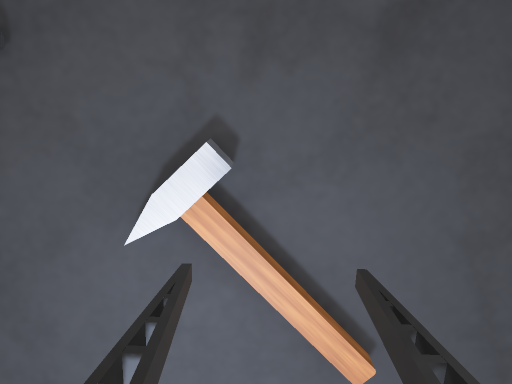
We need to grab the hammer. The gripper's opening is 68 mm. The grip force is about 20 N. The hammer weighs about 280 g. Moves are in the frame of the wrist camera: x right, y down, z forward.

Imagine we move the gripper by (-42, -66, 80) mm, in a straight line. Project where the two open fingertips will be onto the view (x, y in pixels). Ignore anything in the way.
(145, 140) and (254, 144)

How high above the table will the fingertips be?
13 mm

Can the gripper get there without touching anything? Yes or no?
Yes

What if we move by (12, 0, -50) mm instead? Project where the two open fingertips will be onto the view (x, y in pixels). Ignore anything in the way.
(203, 309) and (442, 317)

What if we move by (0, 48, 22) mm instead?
(199, 363) and (343, 368)

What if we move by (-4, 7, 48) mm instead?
(199, 266) and (324, 270)

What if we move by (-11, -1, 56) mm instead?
(189, 249) and (310, 253)

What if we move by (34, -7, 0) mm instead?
(273, 255) and (437, 260)

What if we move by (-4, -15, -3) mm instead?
(181, 236) and (348, 242)

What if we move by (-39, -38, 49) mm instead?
(135, 183) and (260, 187)
